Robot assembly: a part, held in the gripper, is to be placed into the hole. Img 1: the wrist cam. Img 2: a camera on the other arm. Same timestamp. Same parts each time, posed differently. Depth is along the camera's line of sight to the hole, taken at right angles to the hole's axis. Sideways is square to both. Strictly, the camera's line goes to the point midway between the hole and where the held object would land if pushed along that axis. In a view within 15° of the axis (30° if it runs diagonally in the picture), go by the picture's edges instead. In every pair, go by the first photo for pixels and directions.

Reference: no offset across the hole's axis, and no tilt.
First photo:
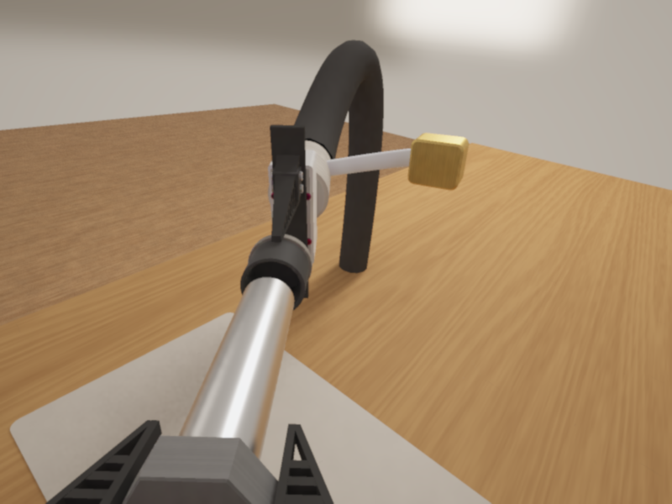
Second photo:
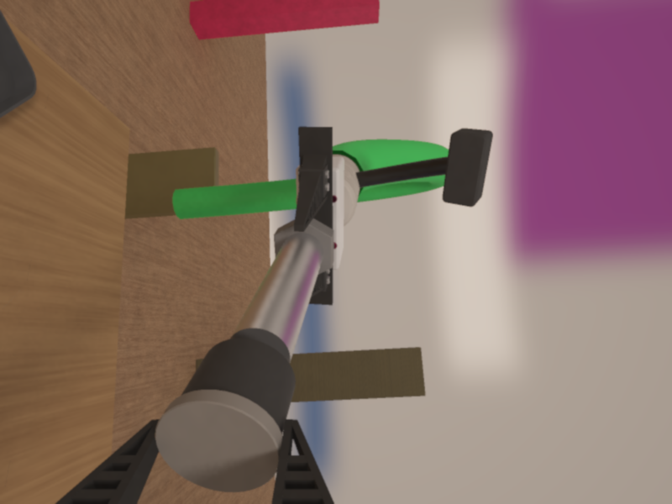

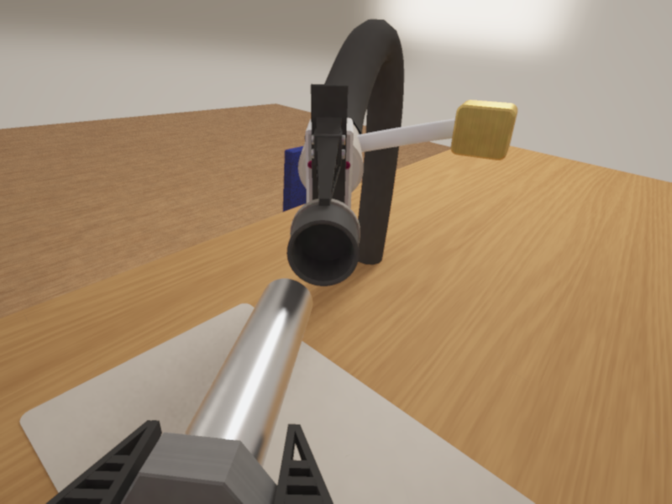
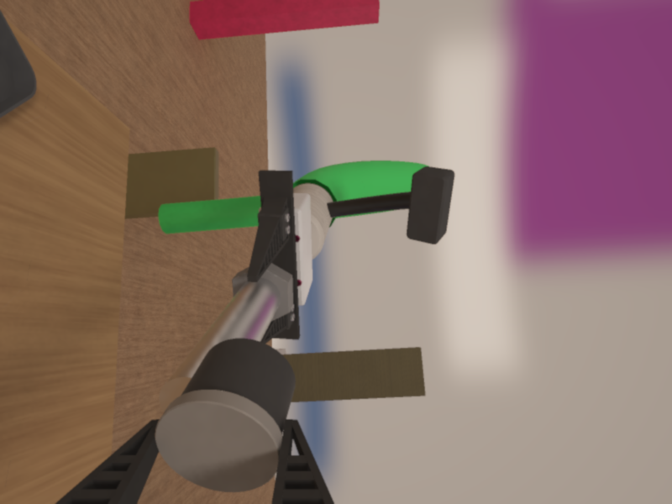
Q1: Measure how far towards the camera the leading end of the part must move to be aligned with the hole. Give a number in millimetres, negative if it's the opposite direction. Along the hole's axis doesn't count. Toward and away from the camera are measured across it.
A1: 26.4
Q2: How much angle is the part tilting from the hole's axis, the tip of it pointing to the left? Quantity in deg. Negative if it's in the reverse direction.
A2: -5
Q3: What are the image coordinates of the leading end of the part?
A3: (287, 301)
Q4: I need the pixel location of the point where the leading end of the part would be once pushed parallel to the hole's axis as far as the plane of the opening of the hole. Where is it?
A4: (287, 299)
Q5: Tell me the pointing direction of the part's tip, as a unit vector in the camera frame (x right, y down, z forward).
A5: [0.11, -0.40, 0.91]
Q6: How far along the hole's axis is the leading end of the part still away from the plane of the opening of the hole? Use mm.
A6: 1.3 mm

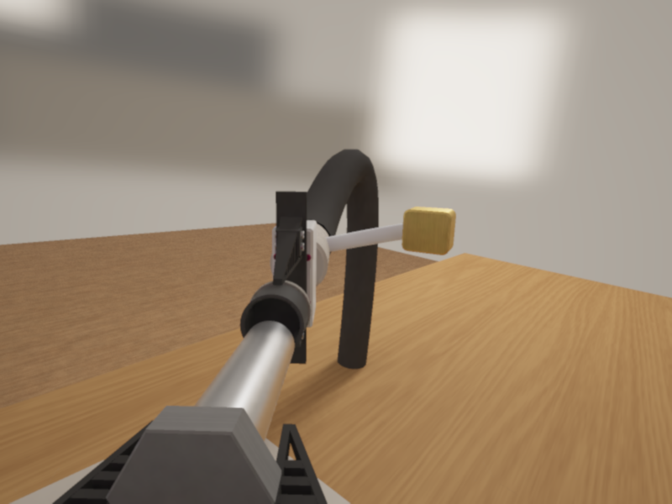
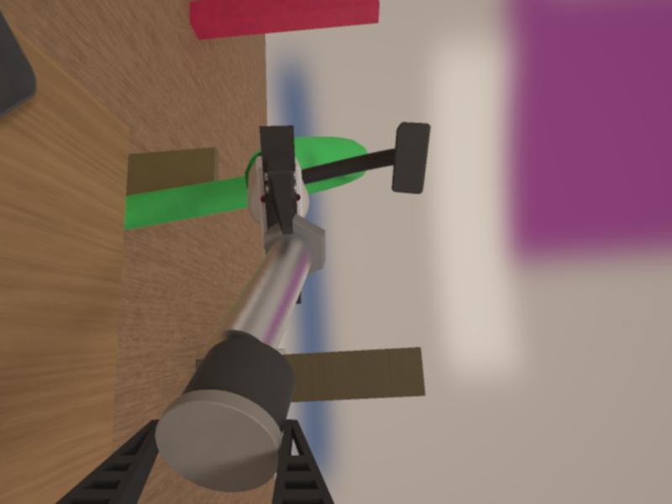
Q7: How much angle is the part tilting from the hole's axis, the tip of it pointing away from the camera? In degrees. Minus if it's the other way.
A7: 1
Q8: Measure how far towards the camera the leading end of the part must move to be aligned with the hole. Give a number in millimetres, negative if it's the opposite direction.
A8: 5.7
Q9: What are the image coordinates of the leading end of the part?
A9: (269, 345)
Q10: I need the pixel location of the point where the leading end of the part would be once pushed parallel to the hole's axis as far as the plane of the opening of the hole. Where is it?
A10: (272, 338)
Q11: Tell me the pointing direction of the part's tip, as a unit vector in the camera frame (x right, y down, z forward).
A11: [0.01, -0.11, 0.99]
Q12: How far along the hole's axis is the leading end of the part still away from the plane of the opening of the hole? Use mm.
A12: 9.2 mm
